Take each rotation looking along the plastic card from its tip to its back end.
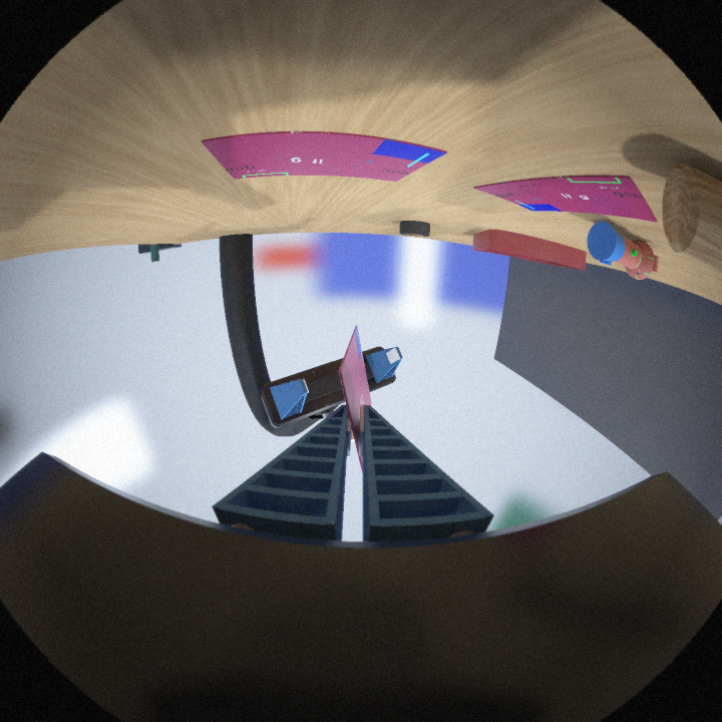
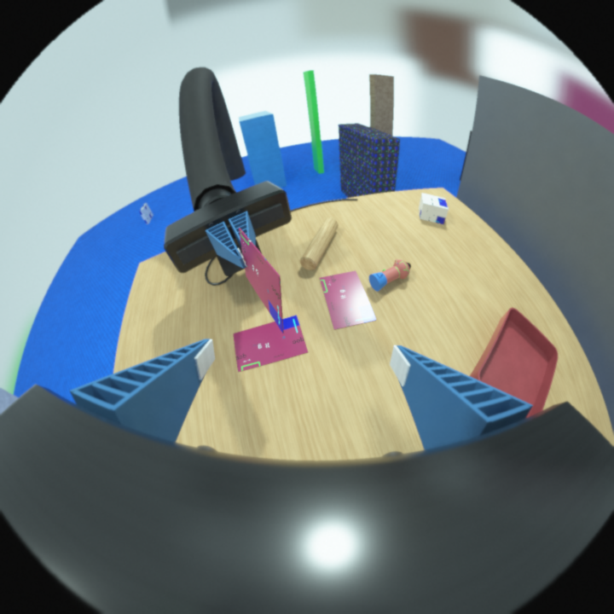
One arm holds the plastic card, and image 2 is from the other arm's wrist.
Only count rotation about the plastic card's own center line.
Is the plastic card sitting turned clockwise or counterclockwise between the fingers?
clockwise
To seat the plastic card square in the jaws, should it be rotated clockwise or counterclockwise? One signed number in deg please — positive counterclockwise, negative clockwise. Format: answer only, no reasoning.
12
